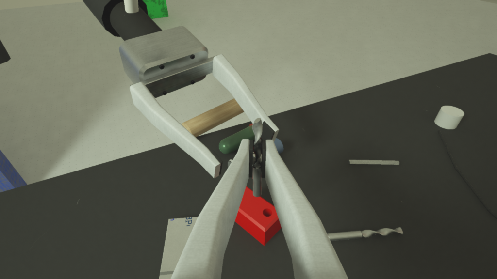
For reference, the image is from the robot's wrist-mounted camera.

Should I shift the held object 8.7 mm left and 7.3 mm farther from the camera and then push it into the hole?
No. That move goes the wrong way. Tilt the held object's top 2° closer to the camera, pivoting on its lower end. Move the held object 8.7 mm right and 7.3 mm farther from the camera. Then push it straight in.
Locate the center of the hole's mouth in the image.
(267, 212)
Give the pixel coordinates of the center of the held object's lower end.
(257, 194)
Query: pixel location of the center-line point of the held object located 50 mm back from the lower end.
(257, 141)
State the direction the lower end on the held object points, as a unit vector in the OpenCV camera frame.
[0.02, 0.80, 0.60]
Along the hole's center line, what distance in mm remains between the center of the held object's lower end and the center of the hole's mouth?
31.6 mm
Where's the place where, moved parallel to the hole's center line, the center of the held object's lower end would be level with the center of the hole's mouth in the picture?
(256, 219)
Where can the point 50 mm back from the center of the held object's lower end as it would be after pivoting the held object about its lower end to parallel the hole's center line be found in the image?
(258, 143)
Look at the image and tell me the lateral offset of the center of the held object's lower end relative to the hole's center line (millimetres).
11.3 mm
